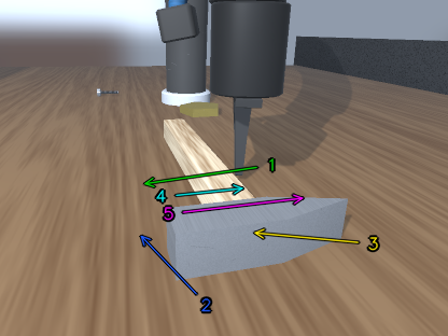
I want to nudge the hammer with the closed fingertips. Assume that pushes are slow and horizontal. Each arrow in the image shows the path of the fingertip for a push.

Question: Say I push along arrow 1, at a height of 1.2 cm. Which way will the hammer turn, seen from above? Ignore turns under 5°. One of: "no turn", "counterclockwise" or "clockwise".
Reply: counterclockwise
